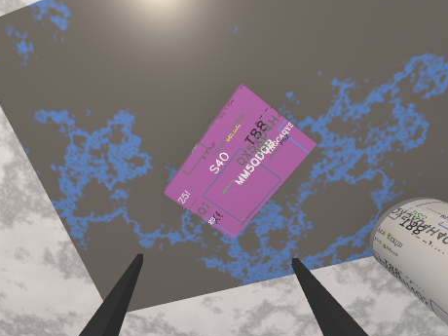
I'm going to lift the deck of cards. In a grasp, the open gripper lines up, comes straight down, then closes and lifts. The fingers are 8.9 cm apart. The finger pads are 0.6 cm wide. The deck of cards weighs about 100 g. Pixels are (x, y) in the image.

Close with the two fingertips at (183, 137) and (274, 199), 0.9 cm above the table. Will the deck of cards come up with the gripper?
Yes.
